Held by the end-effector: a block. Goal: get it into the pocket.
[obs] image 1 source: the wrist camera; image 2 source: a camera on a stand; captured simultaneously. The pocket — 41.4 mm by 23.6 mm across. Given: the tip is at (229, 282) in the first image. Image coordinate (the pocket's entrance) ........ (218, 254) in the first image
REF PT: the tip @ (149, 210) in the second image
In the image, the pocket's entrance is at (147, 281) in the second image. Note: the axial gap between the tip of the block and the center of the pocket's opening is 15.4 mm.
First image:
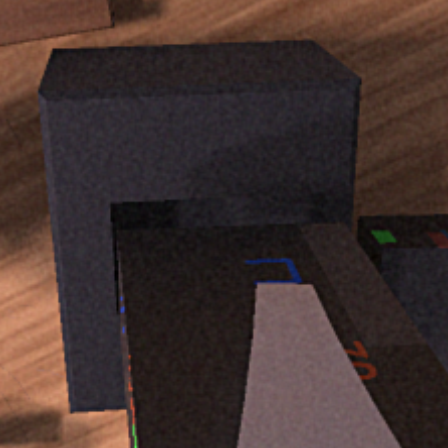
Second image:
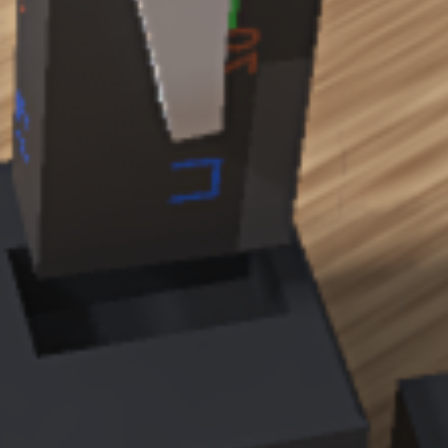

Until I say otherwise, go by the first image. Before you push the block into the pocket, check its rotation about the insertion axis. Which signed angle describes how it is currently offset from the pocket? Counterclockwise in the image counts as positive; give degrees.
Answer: -2°

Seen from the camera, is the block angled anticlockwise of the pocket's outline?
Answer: No

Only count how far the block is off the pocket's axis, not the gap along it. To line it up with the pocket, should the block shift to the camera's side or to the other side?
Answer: the other side

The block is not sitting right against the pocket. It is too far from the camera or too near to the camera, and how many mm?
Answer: Too near to the camera, by 0.9 mm.

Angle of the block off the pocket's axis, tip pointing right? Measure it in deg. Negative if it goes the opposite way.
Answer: -1

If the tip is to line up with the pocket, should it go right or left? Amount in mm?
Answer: 0.6 mm left

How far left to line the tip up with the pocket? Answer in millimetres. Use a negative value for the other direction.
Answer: 0.6
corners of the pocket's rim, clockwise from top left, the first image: (109, 202), (325, 192), (319, 303), (117, 314)
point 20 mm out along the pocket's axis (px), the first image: (231, 298)
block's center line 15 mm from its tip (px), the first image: (243, 322)
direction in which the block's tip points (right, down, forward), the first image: [-0.12, -0.48, 0.87]
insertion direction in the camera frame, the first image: [-0.09, -0.44, 0.89]
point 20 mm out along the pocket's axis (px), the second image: (149, 195)
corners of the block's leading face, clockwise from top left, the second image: (11, 173), (257, 143), (289, 247), (36, 279)
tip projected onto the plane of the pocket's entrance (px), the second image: (148, 276)
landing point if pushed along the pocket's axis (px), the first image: (220, 249)

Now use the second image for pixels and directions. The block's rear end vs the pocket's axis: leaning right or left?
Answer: right

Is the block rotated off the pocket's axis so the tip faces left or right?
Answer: left
